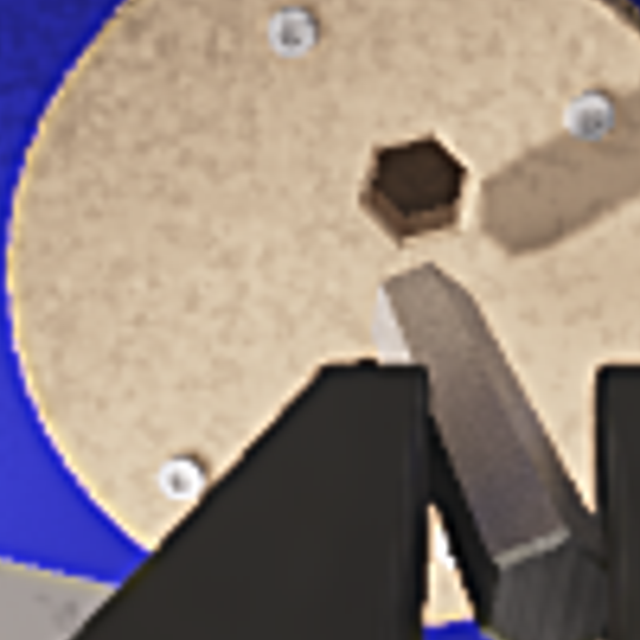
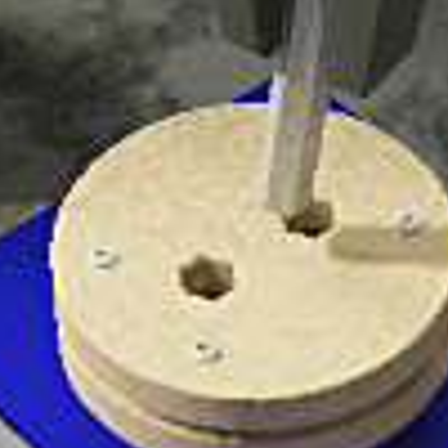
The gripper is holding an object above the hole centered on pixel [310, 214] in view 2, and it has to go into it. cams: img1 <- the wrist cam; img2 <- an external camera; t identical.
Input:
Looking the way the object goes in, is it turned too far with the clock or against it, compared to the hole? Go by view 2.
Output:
Against it

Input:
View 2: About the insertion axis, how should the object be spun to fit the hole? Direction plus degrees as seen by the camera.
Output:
CW 6.0°

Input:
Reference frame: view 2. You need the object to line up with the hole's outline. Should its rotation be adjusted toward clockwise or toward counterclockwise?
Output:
It should be adjusted toward clockwise.

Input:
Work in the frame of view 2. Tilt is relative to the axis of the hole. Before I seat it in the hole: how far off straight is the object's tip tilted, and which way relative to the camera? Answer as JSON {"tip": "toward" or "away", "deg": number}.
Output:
{"tip": "away", "deg": 2.0}

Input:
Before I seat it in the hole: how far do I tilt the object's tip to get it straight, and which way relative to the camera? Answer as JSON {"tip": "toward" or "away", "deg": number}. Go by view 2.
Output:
{"tip": "toward", "deg": 2.0}

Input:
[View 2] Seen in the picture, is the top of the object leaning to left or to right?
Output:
right

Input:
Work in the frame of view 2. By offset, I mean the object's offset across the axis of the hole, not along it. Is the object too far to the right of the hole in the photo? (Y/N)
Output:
N

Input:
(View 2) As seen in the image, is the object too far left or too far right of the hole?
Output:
Too far left

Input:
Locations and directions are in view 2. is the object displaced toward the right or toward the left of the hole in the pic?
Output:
toward the left

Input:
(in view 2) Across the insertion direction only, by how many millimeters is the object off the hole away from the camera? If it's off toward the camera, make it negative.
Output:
-6.0 mm

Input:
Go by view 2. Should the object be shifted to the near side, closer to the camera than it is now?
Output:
No
